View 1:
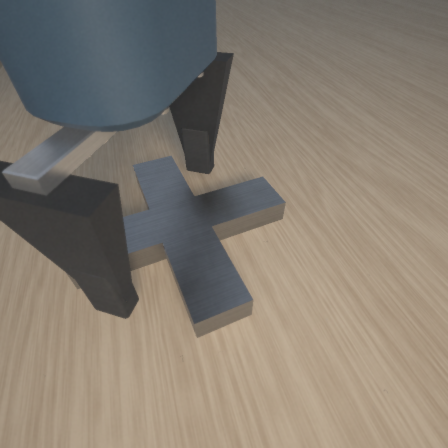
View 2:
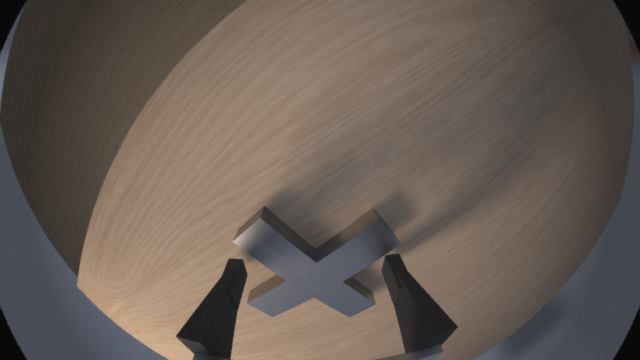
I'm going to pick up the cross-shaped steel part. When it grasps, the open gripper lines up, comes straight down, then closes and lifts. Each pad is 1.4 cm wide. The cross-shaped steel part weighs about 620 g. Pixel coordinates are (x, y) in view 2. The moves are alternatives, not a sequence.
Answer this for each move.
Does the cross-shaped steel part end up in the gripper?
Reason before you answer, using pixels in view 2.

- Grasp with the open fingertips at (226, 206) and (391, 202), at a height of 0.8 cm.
Way in: clear.
The fingers overlap it by 0.6 cm from their tips.
They only catch its edge, so the first finger pushes it aside.
Answer: No.

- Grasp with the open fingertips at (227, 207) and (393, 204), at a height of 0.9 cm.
Way in: clear.
The fingers overlap it by 0.5 cm from their tips.
They only catch its edge, so the first finger pushes it aside.
Answer: No.
